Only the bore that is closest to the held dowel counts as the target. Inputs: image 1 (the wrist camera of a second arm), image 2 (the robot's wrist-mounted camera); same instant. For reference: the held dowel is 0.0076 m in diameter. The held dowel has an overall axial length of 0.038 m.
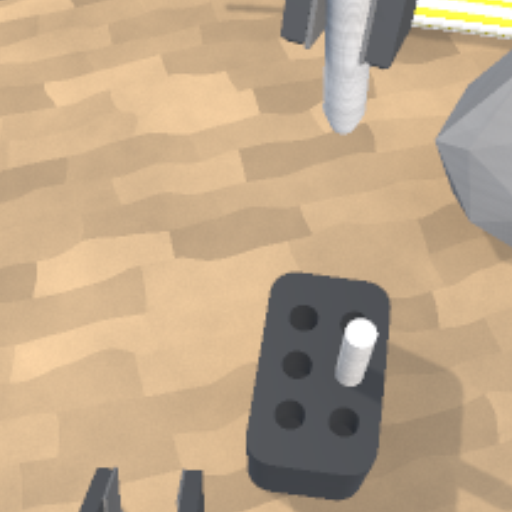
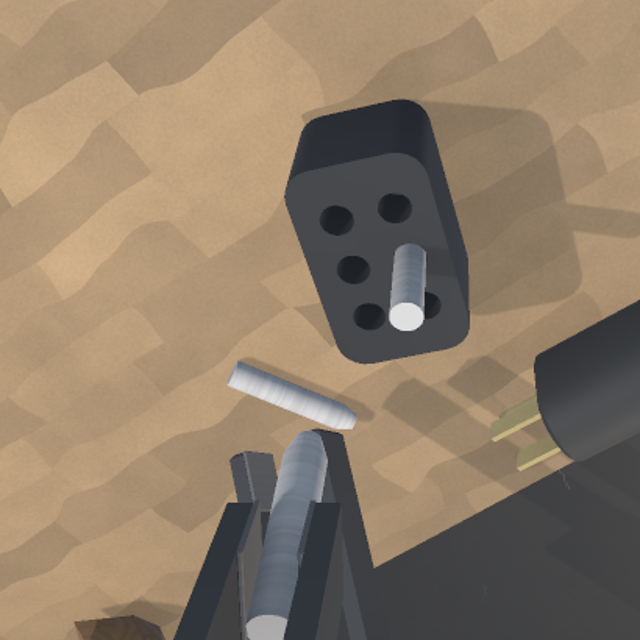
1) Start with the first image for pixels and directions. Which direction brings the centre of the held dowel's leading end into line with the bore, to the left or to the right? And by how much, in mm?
Left, 3 mm

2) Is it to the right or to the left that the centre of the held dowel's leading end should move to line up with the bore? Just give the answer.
Left

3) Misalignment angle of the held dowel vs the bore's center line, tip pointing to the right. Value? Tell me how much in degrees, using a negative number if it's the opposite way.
2.4

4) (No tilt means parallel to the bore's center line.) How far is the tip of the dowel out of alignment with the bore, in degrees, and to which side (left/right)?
2.4 degrees, right

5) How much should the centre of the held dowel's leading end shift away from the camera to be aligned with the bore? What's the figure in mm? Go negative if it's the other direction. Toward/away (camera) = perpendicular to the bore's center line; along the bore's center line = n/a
-1

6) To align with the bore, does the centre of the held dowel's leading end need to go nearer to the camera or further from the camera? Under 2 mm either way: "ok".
ok

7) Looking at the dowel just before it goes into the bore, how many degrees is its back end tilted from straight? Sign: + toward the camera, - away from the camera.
+2.9°
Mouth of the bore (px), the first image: (303, 317)
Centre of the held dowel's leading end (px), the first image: (342, 124)
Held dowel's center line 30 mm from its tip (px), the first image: (351, 3)
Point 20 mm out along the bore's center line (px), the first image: (308, 282)
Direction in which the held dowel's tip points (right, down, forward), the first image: [0.05, 0.44, 0.90]
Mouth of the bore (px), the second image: (336, 220)
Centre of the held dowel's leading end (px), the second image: (308, 440)
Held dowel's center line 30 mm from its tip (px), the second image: (281, 584)
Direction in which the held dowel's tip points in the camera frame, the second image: [0.03, -0.55, 0.84]
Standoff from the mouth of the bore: 79 mm
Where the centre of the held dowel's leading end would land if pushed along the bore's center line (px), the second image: (347, 213)
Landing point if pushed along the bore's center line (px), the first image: (314, 315)

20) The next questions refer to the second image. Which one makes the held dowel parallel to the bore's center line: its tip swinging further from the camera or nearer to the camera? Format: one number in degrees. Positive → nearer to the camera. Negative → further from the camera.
-3.7
